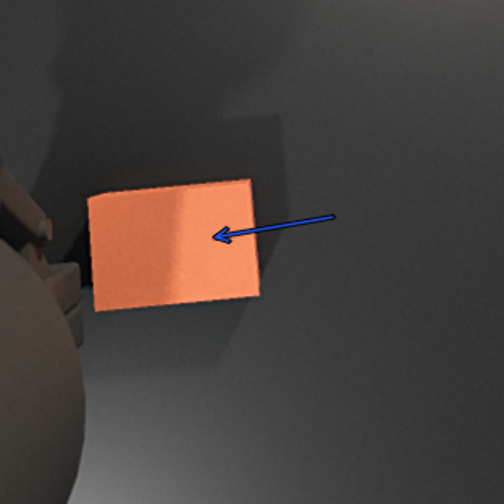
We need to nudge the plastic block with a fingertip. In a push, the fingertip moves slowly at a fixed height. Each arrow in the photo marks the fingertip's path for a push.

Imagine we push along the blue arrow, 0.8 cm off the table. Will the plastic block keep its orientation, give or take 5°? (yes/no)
yes
